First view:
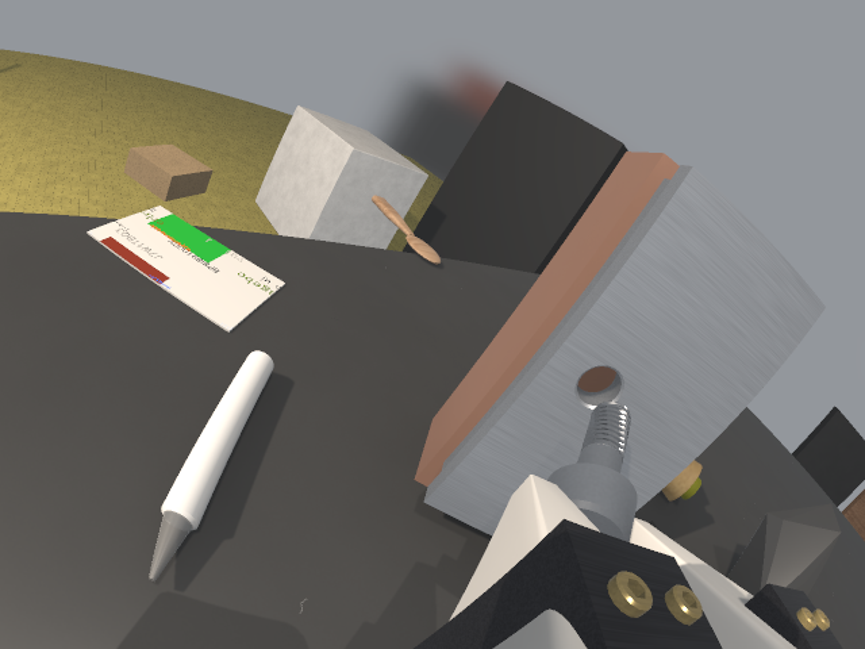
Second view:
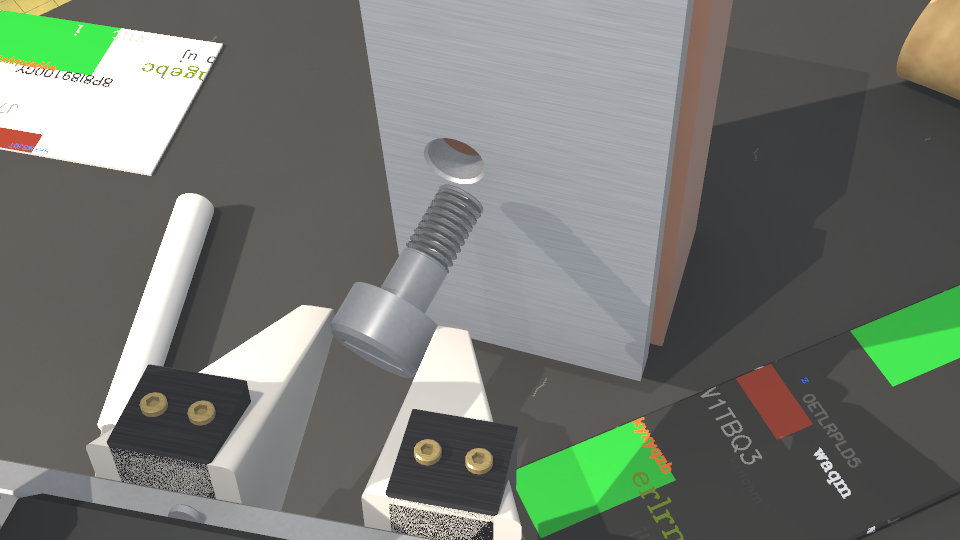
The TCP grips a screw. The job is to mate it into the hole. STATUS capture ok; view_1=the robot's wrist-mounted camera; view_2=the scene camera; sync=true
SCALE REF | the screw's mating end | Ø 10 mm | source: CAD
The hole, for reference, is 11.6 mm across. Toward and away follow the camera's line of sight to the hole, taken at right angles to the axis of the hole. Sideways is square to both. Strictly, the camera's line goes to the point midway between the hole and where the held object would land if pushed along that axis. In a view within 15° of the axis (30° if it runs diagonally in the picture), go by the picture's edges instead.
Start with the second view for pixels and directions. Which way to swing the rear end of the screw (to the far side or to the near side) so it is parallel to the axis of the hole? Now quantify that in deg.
near side, 19°

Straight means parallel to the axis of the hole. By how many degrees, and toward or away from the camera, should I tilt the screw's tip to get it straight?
19 degrees, away from the camera.

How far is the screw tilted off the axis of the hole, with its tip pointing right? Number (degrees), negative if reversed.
6
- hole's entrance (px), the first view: (599, 388)
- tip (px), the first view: (611, 416)
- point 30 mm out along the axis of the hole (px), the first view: (623, 467)
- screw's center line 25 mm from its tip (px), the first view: (591, 494)
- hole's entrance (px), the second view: (454, 161)
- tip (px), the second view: (462, 197)
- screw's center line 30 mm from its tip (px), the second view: (385, 329)
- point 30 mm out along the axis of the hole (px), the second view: (401, 278)
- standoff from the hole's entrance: 7.1 mm
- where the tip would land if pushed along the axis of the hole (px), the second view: (473, 171)
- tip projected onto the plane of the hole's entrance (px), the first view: (606, 400)

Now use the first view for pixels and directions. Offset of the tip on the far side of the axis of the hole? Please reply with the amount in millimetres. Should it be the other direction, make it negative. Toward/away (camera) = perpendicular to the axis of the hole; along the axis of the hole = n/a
4.3

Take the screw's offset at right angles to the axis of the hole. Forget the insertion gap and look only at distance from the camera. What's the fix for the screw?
Move it toward the camera.

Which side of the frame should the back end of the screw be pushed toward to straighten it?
Right

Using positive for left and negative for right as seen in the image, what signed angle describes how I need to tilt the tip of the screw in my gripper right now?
19°
